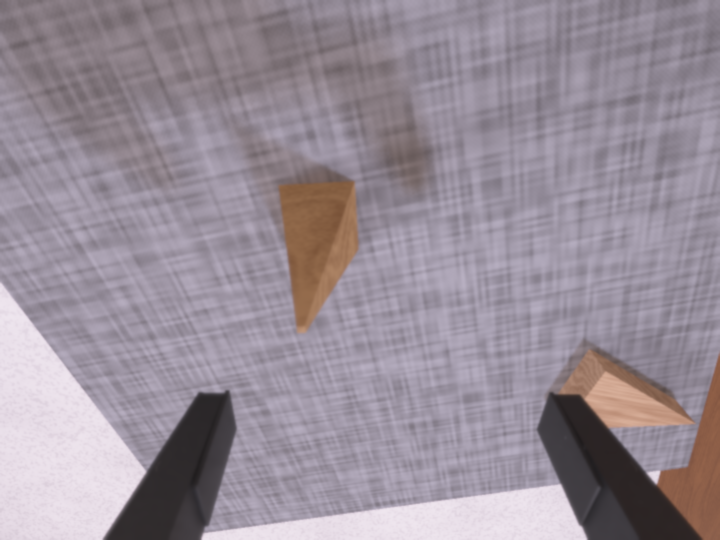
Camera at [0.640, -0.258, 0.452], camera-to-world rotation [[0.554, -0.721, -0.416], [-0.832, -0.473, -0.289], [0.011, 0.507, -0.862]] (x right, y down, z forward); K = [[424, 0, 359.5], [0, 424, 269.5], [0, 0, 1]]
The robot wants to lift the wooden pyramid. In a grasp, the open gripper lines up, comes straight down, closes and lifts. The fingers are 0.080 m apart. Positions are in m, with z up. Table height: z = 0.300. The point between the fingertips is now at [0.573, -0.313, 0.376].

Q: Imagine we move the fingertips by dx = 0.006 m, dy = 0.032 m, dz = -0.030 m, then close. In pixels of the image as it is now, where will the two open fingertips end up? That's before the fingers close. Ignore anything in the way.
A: [167, 273] and [441, 276]

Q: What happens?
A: It's held firmly, and lifts cleanly.
